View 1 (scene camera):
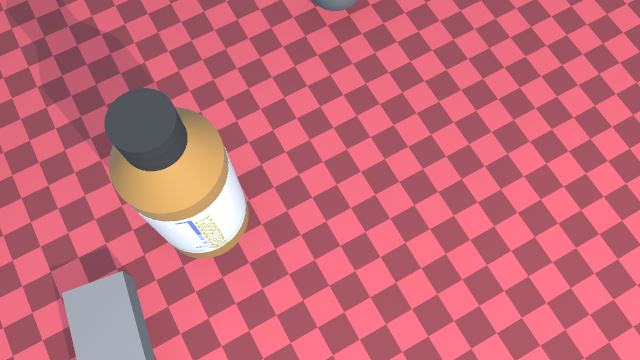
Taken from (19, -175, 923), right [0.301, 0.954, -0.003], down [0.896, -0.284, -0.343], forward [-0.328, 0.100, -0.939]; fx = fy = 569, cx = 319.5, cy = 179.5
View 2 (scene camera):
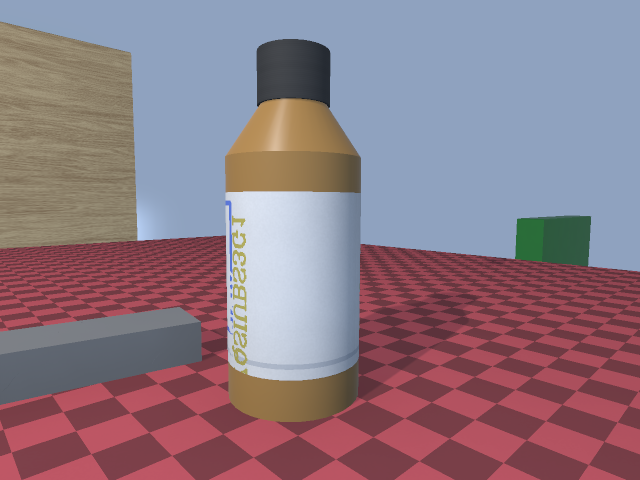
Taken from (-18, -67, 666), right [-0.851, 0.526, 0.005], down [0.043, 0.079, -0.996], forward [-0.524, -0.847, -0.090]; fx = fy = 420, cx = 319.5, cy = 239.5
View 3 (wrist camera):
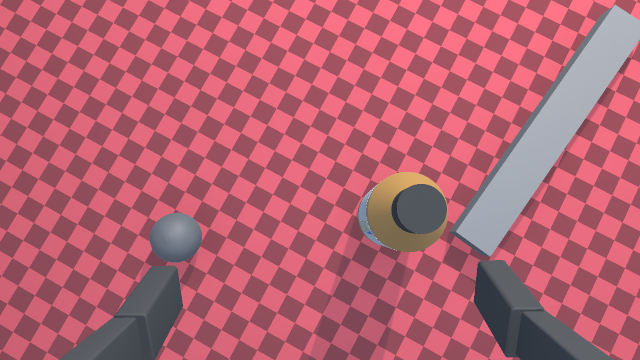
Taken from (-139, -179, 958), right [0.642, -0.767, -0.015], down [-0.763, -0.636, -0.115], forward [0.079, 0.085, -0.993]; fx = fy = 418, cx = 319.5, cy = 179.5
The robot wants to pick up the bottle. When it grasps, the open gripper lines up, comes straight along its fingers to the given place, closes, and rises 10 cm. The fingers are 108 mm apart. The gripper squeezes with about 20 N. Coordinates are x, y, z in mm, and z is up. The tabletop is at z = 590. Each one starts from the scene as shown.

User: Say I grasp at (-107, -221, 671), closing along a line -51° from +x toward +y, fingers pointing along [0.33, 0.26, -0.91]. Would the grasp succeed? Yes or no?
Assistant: Yes

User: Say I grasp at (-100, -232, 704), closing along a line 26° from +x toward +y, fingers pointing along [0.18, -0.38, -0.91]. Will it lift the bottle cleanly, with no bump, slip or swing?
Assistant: Yes

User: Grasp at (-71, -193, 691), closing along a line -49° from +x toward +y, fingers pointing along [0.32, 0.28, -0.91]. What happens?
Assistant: It slips out of the fingers as they lift.

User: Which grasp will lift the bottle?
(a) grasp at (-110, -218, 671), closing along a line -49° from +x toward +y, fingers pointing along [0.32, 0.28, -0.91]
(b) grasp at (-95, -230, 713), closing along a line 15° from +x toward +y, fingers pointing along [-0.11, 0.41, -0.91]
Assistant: (a)

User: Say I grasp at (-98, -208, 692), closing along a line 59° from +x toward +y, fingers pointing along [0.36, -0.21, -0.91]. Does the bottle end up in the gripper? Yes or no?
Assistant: Yes
